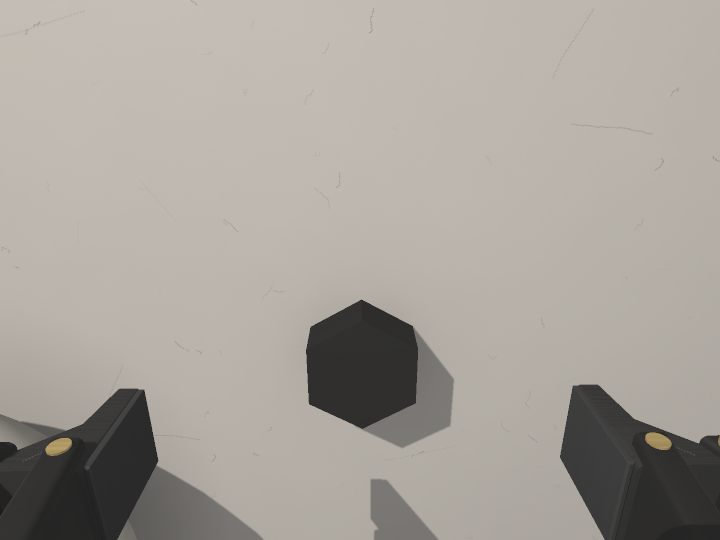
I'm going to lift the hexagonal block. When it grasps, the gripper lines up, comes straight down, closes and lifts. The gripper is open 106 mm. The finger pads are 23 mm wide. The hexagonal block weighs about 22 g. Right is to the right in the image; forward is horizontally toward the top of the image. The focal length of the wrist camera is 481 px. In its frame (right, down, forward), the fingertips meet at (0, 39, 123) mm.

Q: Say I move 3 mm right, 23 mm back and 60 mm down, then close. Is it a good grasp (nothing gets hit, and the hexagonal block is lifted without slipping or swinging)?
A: Yes.

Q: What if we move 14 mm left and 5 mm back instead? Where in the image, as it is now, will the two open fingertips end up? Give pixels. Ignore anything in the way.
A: (99, 442) and (506, 438)

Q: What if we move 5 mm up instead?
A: (143, 440) and (574, 436)
